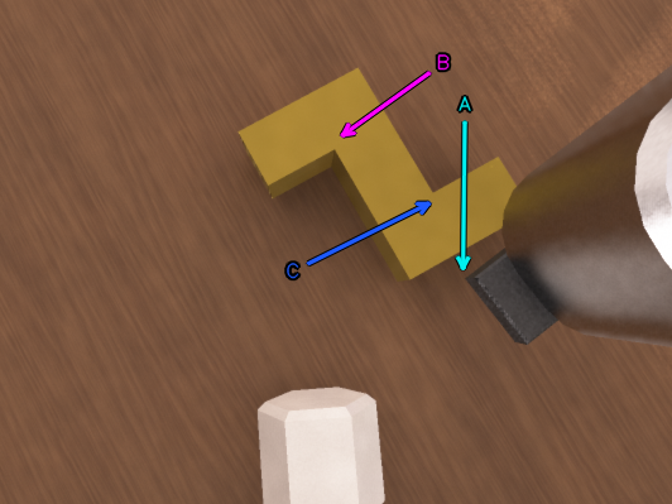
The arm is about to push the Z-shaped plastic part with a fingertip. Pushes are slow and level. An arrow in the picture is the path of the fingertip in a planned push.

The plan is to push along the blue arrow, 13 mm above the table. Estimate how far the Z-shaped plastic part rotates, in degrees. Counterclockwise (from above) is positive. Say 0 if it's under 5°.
31
